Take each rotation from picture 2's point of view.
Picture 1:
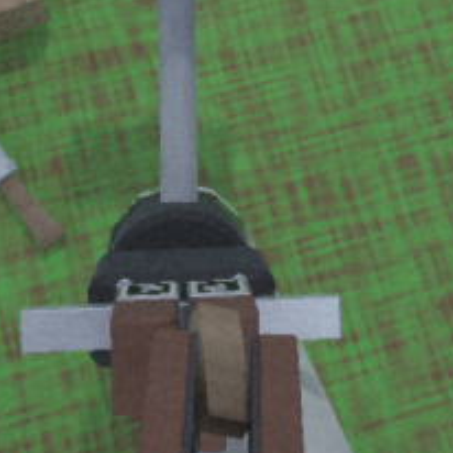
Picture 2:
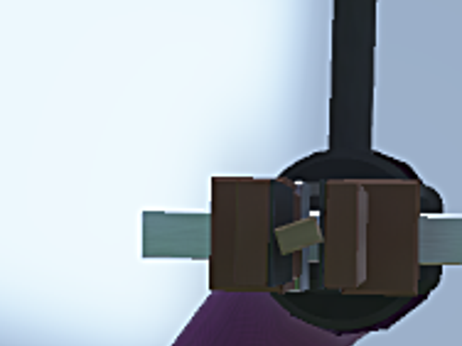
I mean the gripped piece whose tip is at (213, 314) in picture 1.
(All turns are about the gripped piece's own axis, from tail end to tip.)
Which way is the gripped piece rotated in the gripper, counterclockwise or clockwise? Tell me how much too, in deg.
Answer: counterclockwise, 20 deg
